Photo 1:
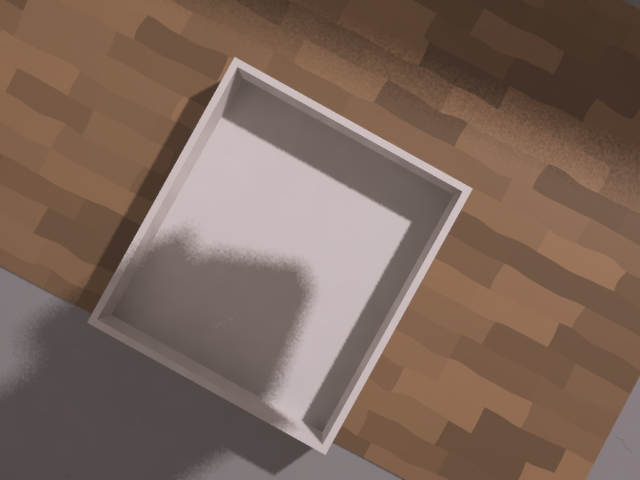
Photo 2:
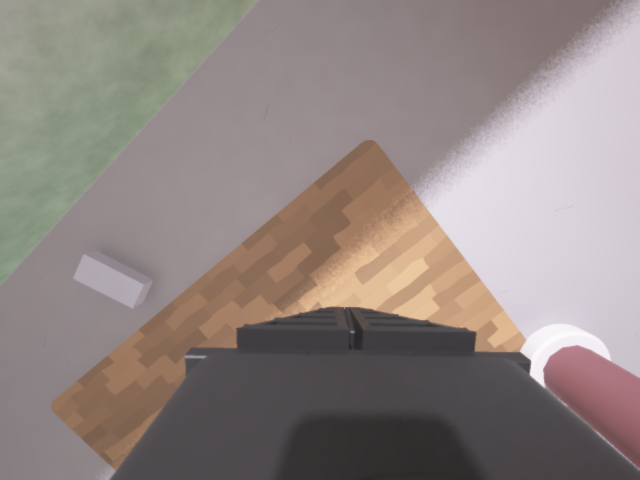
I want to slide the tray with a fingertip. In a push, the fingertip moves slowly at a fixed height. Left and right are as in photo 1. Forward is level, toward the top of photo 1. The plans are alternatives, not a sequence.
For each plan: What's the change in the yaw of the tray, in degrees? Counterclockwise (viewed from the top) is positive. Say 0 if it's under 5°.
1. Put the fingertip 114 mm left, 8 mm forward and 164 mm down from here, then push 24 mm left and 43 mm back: 0
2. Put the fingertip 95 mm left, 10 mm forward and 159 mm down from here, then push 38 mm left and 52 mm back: 0
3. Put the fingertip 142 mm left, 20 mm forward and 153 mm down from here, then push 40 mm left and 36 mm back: 18
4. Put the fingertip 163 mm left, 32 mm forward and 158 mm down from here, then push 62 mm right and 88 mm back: -19
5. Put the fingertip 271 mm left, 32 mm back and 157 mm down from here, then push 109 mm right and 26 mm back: -19
